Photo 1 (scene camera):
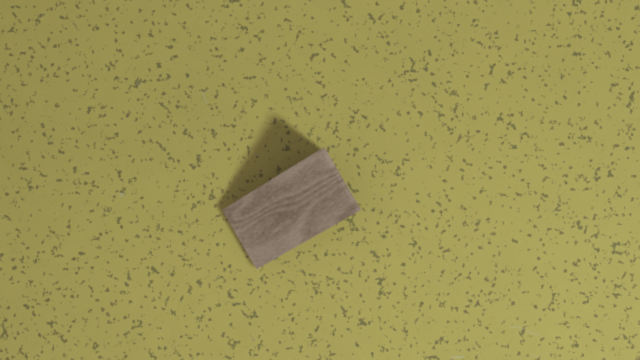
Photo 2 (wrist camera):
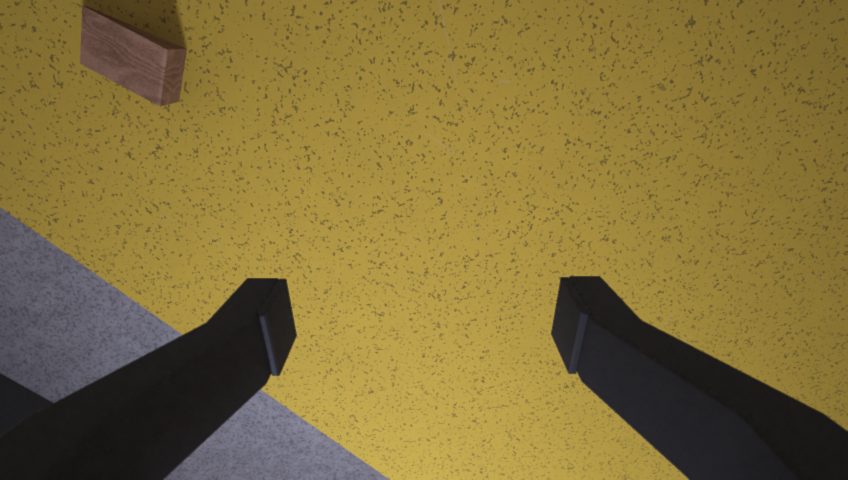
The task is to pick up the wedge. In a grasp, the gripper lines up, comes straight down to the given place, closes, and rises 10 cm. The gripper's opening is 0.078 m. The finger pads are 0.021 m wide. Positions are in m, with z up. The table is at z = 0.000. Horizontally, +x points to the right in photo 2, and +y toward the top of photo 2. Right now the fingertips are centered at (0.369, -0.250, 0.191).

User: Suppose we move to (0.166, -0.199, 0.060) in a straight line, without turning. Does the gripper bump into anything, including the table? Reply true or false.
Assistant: false
